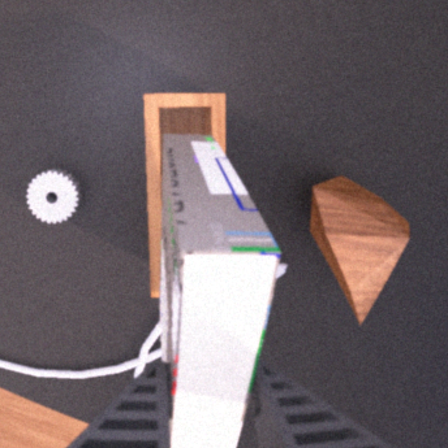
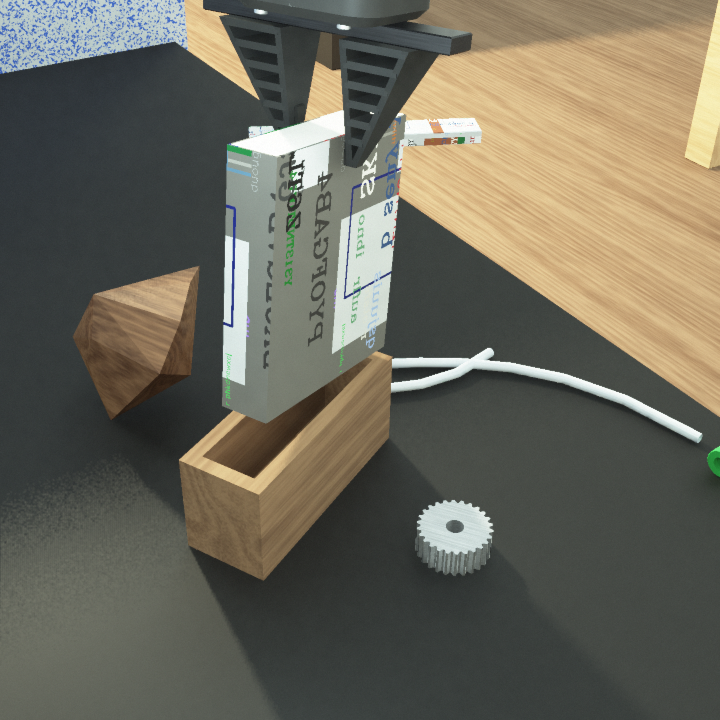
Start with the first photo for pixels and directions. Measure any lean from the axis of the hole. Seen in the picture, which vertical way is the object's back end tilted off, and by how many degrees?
Down, 9°
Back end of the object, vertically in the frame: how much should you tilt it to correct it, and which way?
9°, up
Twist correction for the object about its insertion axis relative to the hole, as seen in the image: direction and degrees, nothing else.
counterclockwise 2°
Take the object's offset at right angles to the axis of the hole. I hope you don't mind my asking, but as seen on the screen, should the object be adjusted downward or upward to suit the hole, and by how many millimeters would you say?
Upward, 9 mm
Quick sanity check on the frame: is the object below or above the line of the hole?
Below
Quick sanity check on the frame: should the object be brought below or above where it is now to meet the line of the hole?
Above
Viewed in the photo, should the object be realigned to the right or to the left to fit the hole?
Right
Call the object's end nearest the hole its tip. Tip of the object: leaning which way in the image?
Left
